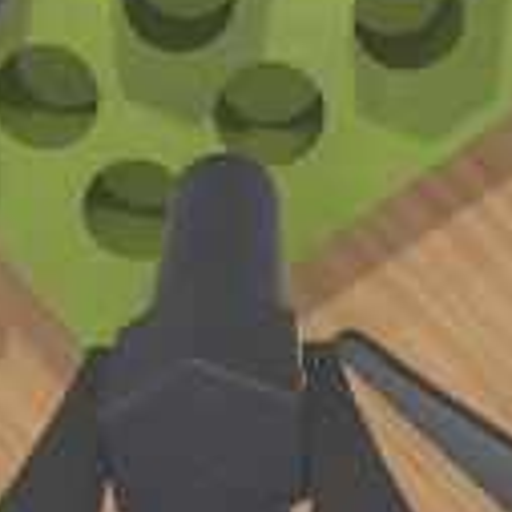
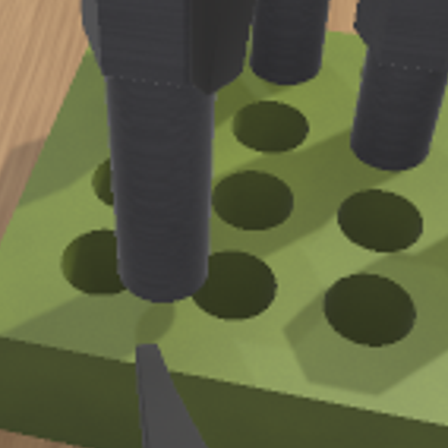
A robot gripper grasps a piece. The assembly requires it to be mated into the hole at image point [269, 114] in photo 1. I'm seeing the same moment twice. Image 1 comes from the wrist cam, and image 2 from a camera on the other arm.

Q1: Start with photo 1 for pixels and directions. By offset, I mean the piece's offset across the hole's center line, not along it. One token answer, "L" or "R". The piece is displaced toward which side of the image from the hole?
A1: L
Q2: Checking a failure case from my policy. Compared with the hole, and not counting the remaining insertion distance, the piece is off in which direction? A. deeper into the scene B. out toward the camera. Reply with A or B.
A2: A
